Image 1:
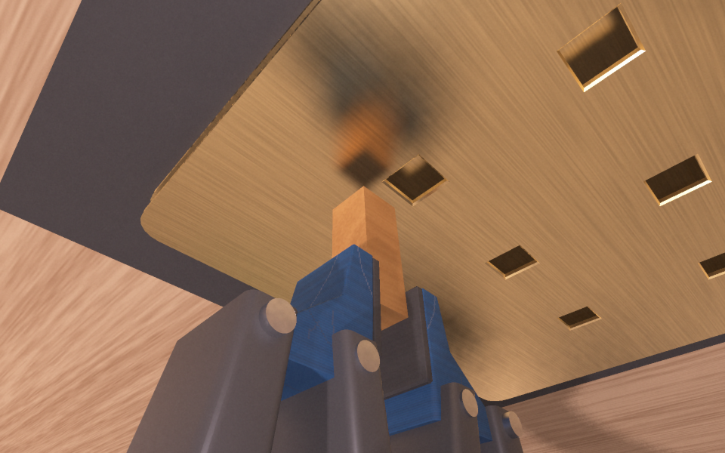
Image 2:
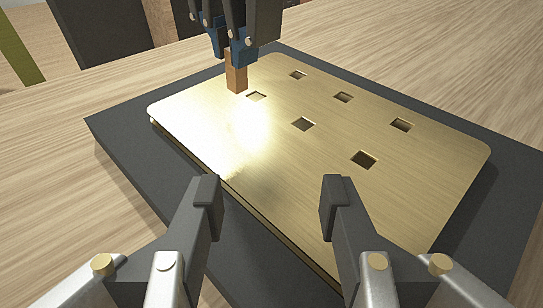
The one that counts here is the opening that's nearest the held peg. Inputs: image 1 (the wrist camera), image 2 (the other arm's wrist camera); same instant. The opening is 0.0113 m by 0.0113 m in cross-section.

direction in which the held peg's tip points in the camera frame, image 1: [-0.04, -0.75, 0.66]
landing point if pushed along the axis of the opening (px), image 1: (363, 188)
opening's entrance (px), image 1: (415, 181)
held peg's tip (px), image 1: (363, 208)
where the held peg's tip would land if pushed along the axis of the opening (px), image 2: (238, 97)
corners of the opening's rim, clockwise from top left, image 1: (384, 181), (418, 156), (447, 181), (412, 204)
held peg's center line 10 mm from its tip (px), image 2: (236, 76)
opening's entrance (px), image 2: (255, 96)
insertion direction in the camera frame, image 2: [-0.01, 0.72, 0.70]
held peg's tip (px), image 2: (237, 88)
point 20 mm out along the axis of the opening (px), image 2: (255, 71)

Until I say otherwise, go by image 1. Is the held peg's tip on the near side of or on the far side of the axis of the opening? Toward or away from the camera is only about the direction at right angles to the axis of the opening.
far side

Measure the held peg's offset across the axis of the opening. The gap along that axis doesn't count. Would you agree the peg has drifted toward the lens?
No

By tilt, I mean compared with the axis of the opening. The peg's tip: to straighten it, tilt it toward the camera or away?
Away, by 2°.
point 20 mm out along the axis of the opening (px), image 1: (423, 240)
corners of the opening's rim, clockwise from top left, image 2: (245, 95), (256, 90), (266, 96), (255, 102)

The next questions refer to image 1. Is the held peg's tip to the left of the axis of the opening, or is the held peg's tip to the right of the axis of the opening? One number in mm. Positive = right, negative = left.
-13.4

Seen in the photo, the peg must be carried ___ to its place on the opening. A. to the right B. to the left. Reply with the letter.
A
